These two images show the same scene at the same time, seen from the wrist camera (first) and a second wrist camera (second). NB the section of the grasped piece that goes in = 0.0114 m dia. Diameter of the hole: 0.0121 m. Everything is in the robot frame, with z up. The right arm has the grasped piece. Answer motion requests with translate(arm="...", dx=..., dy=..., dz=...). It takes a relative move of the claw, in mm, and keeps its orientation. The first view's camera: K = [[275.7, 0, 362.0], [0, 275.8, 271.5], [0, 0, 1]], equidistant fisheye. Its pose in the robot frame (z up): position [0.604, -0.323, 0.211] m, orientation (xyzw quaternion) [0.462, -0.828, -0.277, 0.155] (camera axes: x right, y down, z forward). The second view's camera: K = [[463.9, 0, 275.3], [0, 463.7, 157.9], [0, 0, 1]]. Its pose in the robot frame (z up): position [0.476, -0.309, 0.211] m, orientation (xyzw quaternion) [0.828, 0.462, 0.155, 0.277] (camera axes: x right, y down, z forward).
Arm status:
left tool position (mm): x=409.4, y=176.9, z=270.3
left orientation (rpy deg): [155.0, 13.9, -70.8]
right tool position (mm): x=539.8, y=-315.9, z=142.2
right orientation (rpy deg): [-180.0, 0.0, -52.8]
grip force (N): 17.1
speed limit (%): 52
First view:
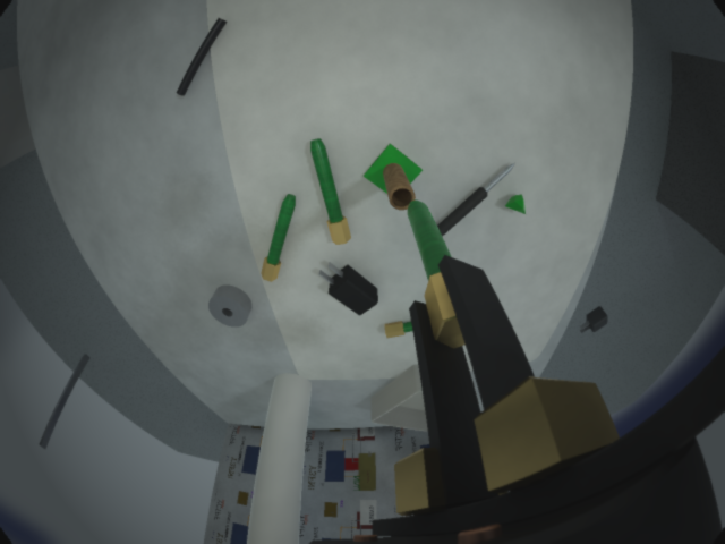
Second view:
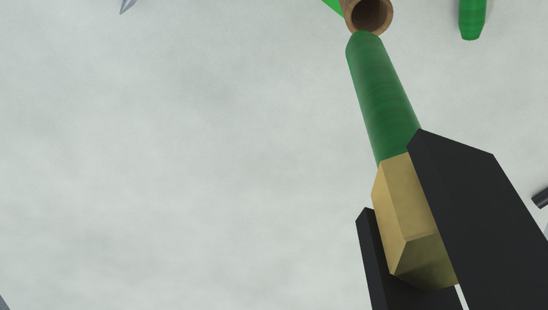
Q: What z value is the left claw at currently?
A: 270.3
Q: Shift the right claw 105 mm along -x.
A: translate(arm="right", dx=-105.0, dy=0.0, dz=0.0)
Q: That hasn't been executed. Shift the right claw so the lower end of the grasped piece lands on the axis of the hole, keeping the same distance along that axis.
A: translate(arm="right", dx=0.9, dy=5.3, dz=0.0)
